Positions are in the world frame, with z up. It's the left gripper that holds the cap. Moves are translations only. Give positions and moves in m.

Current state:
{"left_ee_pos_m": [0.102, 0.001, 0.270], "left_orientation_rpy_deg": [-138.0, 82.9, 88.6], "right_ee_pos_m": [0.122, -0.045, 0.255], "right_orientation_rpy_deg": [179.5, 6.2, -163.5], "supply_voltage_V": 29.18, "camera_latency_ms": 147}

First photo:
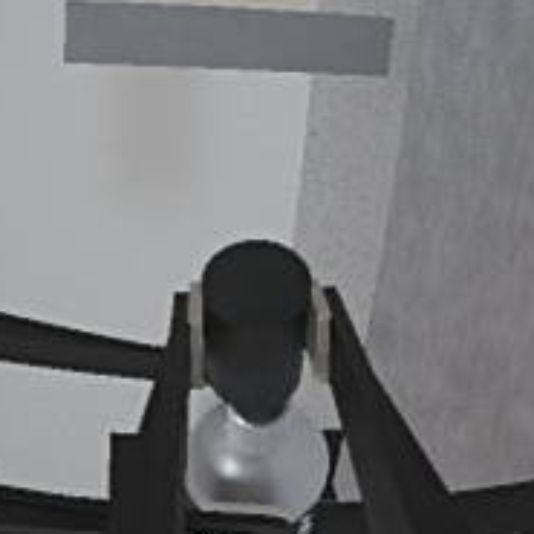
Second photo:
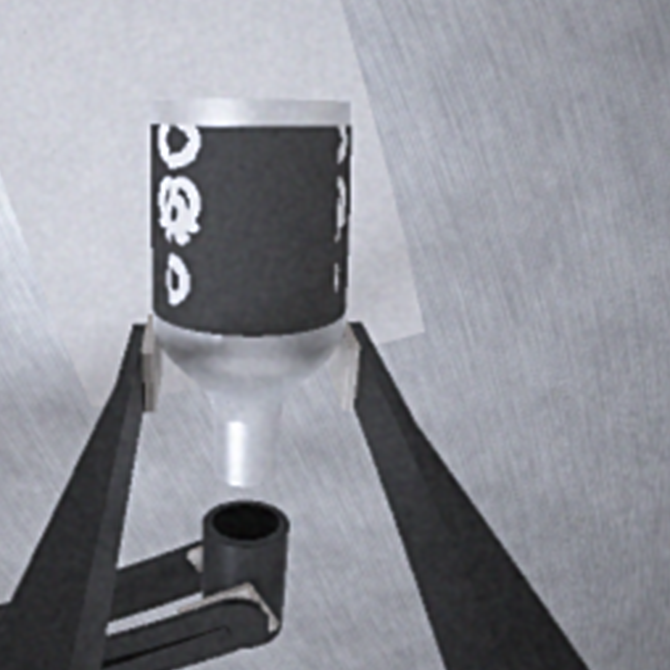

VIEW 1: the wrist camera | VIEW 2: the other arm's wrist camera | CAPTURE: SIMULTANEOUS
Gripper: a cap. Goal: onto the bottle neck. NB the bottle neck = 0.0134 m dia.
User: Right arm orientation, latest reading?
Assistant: [179.5, 6.2, -163.5]

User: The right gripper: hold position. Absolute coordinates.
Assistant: [0.122, -0.045, 0.255]
